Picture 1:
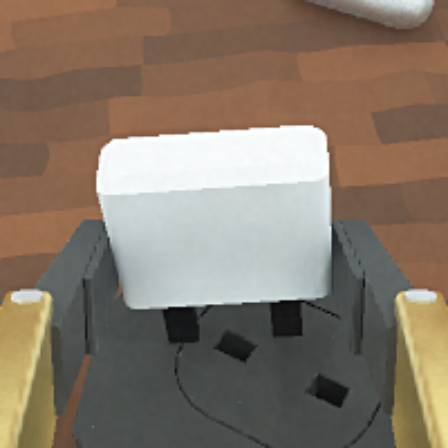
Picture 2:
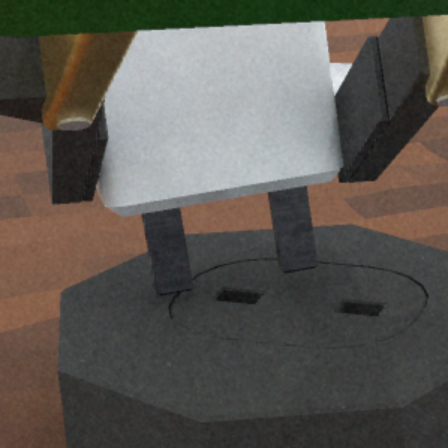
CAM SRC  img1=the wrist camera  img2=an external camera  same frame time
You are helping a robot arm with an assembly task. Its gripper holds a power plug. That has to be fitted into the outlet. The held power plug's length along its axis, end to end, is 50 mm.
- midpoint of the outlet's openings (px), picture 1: (281, 367)
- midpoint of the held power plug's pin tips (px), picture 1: (236, 334)
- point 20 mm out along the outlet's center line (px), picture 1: (282, 314)
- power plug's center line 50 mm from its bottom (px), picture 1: (210, 151)
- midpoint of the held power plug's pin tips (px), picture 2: (237, 279)
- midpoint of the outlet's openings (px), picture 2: (299, 301)
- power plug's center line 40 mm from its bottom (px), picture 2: (200, 49)
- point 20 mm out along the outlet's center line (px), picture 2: (293, 192)
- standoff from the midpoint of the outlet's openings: 0.0024 m
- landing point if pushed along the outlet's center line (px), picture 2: (237, 292)
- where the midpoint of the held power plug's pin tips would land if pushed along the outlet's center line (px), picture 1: (236, 340)
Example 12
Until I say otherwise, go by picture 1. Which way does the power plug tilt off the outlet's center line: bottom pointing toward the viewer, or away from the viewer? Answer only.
toward
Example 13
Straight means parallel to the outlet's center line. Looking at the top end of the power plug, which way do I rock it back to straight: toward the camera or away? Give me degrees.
Toward the camera, 7°
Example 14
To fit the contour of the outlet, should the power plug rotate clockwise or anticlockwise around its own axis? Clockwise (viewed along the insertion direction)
clockwise
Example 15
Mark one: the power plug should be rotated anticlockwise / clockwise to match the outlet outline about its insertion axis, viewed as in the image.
clockwise
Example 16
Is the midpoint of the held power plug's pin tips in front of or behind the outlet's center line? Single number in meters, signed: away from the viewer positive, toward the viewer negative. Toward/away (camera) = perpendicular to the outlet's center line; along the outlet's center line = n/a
0.0069
